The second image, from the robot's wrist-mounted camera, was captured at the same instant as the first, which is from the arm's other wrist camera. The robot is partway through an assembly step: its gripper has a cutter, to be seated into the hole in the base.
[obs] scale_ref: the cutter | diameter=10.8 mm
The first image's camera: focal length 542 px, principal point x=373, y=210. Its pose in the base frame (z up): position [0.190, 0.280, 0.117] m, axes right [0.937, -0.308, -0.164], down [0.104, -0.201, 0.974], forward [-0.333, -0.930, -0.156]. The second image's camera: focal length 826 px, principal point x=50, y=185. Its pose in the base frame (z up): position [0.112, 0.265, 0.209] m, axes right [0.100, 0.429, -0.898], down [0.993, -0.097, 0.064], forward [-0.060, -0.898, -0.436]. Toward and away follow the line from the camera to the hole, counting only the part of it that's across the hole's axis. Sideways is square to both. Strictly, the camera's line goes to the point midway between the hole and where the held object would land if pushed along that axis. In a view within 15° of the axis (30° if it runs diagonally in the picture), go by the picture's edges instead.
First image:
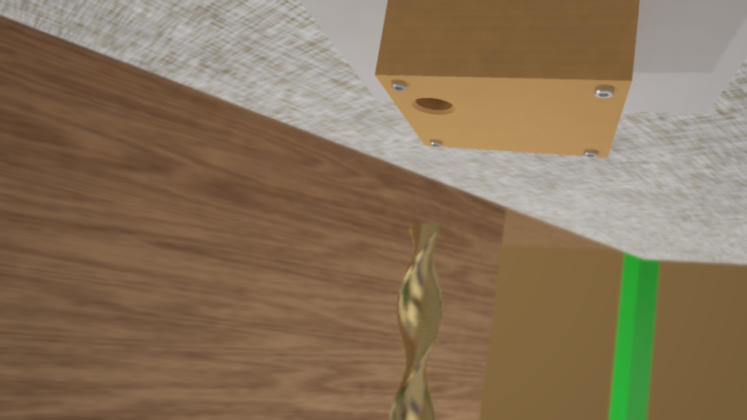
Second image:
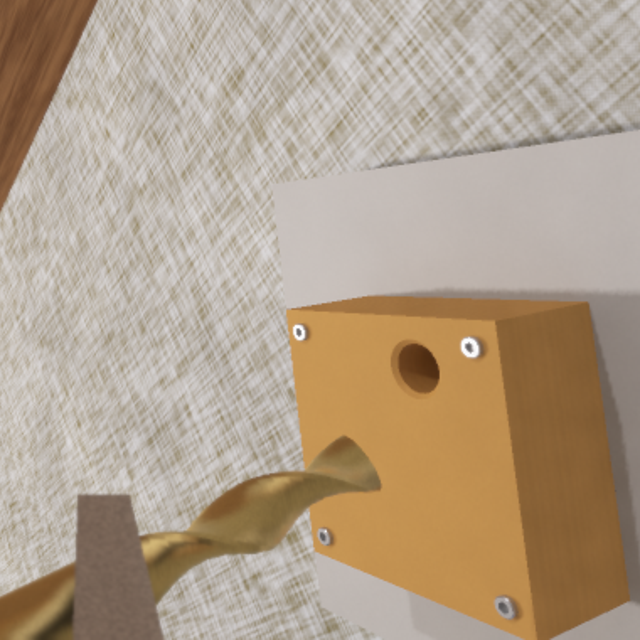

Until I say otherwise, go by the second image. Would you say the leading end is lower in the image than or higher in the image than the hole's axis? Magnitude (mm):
14.3 mm lower
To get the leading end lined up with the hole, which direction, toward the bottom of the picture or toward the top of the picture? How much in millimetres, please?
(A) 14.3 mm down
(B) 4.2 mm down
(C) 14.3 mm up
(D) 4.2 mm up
C
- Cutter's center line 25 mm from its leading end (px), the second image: x=260, y=513
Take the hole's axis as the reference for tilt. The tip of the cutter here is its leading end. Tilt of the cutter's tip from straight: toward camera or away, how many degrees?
Away, 3°
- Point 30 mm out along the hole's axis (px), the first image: x=418, y=204
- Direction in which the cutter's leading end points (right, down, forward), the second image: [0.84, -0.16, 0.51]
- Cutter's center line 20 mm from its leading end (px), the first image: x=419, y=309
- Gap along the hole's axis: 39.2 mm
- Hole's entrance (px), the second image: x=414, y=369
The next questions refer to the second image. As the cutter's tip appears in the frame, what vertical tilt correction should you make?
Tip tilted down
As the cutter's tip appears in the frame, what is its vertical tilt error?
Tip tilted up
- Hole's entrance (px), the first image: x=433, y=106
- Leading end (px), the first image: x=425, y=227
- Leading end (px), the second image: x=360, y=462
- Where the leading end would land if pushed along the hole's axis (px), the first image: x=448, y=77
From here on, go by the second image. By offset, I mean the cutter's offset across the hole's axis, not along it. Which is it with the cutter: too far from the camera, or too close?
Too close to the camera, 16.8 mm.
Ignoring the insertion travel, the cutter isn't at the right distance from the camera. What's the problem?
It's too close to the camera.
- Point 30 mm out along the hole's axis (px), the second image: x=311, y=392
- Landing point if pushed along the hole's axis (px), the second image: x=505, y=421
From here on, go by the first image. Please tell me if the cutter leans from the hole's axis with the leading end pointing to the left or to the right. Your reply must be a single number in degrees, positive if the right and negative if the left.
-5
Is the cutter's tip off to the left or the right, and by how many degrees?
The left, 5°
